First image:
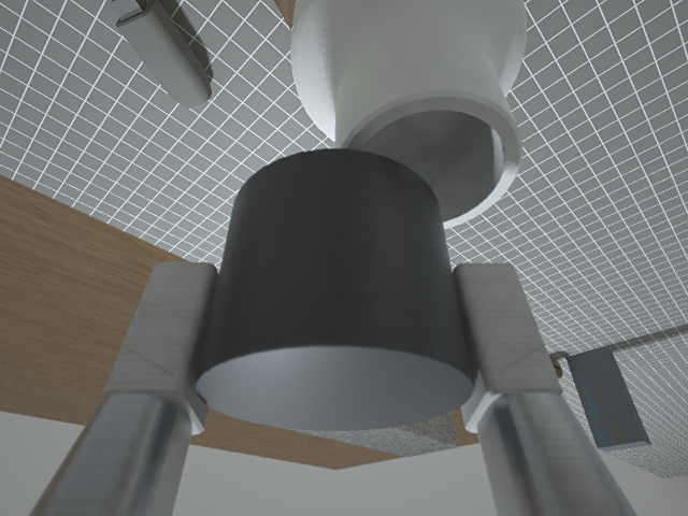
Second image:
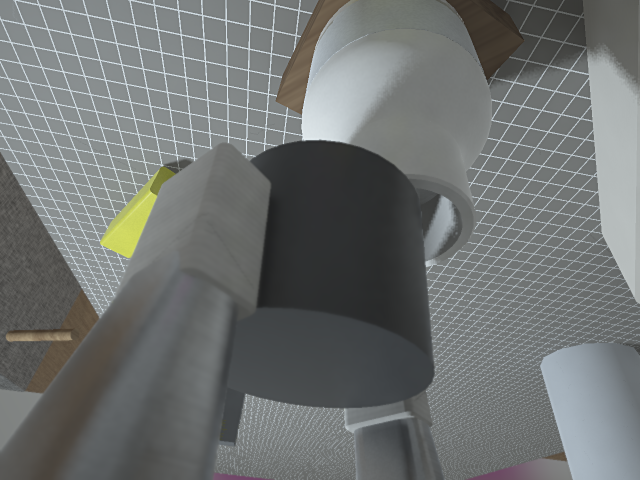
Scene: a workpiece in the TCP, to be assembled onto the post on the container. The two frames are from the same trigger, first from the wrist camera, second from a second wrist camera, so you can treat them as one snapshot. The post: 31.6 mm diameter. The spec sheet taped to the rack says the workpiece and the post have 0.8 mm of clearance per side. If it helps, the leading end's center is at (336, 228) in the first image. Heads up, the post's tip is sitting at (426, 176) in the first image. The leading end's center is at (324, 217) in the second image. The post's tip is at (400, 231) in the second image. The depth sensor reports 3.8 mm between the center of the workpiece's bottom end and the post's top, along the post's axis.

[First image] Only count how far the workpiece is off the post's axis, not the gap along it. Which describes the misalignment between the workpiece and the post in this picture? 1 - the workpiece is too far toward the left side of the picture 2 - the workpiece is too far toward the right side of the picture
1

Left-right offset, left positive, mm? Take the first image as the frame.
16.6 mm

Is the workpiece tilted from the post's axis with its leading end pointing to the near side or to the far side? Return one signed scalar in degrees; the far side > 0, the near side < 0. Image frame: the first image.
-1

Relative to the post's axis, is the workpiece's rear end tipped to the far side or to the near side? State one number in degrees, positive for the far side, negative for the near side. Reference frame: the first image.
1

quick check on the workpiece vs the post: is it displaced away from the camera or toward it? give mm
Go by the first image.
away from the camera, 6.9 mm

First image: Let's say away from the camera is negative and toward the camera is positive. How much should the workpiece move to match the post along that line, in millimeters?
+6.9 mm
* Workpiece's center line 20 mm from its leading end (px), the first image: (335, 327)
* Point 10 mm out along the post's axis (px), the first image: (434, 220)
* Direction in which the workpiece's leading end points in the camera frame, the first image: [0.00, -0.82, 0.58]
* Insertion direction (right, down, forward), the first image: [-0.01, -0.80, 0.60]
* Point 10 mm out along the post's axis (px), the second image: (402, 268)
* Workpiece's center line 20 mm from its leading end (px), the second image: (312, 305)
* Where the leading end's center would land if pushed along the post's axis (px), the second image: (325, 203)
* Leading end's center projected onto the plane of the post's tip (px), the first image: (336, 213)

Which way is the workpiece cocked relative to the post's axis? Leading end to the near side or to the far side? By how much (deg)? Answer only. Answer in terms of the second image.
0 degrees
